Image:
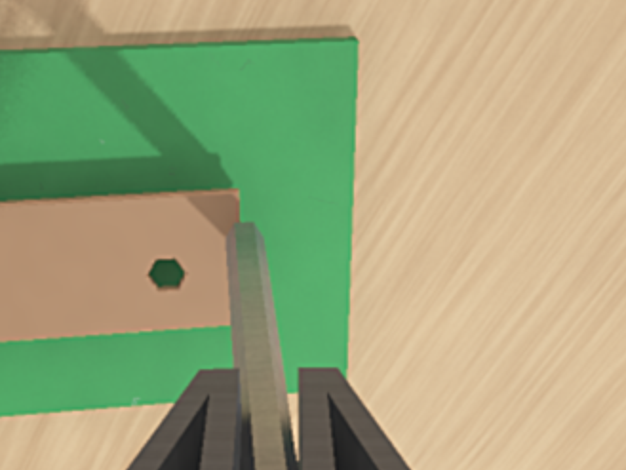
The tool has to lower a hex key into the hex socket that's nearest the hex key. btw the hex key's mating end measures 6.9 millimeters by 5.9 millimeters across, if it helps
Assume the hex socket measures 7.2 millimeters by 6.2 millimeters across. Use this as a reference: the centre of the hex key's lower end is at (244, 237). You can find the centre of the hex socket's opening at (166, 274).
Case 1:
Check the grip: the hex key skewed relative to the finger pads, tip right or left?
left
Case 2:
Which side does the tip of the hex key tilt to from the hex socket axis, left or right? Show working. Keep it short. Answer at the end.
Tip at (244, 237)
50 mm back along its center line: (260, 389)
If it were straight, that would be at (279, 389)
The difference has a component of 18.8 px left
At about 7.52 px/mm, that's 18.8 / 7.52 = 2.5 mm
Its tail end leans asin(2.5 / 50) = 3° that way, so its tip points right
Answer: right
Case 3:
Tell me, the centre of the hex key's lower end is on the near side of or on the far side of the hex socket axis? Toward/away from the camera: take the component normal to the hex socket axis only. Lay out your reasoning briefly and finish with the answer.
Tip at (244, 237), hex socket at (166, 274)
Gap along the axis ≈ 2.3 mm
Pushed straight in, it lands at (243, 231)
Its miss has a component of 33.4 px to the near side
Scale that way ≈ 5.12 px/mm
Offset = 33.4 / 5.12 = 6.5 mm
Answer: near side
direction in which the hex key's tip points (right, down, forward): [-0.09, -0.58, 0.81]
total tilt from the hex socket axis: 3°
